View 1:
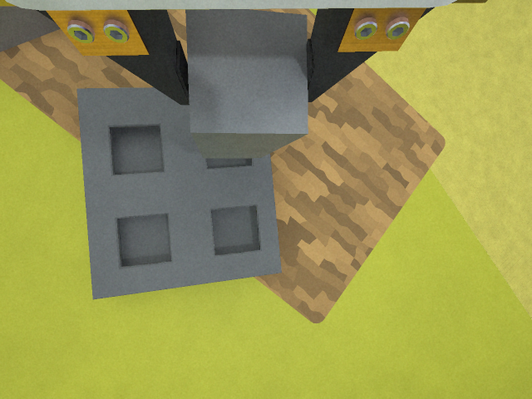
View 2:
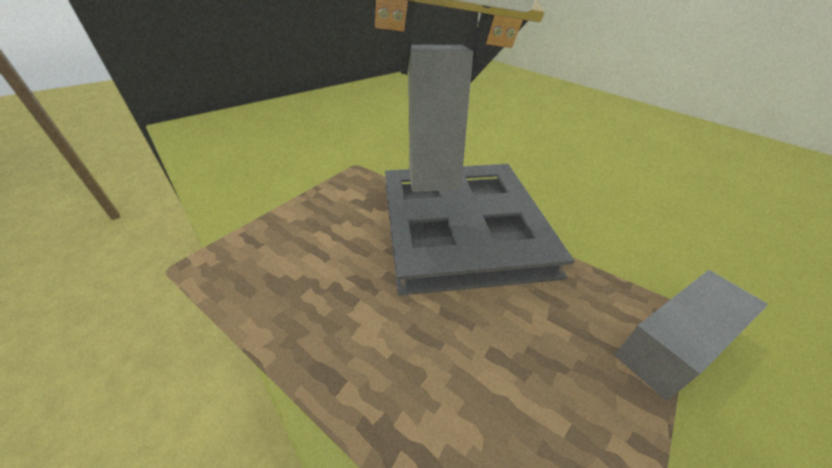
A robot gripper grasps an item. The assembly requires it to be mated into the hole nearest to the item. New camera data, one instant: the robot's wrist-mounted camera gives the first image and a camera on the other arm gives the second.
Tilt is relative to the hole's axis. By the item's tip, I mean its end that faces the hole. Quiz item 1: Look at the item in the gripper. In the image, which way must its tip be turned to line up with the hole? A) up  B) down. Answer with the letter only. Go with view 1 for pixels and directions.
B
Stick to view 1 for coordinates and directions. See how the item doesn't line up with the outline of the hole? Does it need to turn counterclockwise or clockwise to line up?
counterclockwise
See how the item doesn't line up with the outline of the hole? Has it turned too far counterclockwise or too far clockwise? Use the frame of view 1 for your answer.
clockwise
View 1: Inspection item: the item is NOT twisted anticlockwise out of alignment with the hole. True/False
True
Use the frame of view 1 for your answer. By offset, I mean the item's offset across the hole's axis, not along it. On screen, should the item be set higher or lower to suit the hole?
higher
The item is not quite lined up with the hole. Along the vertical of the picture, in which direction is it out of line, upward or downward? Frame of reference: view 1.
Downward
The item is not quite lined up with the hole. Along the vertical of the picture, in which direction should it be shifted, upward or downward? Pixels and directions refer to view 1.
Upward
